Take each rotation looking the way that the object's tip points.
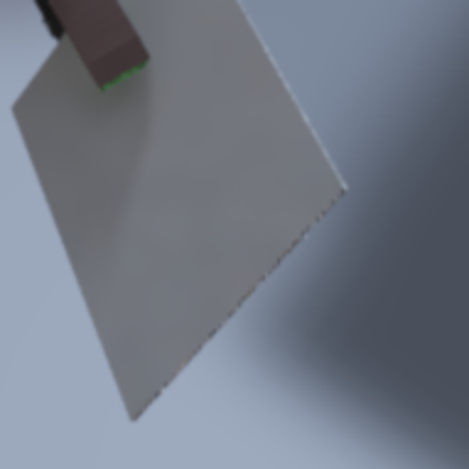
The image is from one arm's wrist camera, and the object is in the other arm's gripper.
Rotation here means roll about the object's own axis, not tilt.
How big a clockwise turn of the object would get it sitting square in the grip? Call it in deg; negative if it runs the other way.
-28
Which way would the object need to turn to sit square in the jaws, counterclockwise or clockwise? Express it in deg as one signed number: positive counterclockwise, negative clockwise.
28
